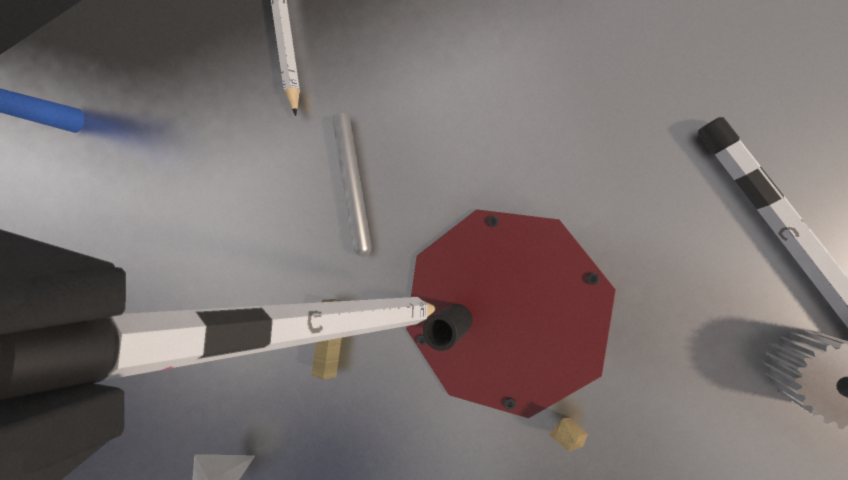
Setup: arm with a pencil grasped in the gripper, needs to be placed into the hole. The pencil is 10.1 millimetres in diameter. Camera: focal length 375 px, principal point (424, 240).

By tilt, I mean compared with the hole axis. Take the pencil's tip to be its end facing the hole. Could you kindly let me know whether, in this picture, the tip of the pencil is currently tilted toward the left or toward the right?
The tip is tilted toward the right.

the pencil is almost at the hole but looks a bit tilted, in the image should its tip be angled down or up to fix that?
its tip should be angled up.

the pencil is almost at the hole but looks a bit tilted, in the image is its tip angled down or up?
its tip is angled down.

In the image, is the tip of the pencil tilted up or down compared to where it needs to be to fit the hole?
down

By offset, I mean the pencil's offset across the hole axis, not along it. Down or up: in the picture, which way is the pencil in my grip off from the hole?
up

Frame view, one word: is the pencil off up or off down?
up

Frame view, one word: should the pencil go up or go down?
down
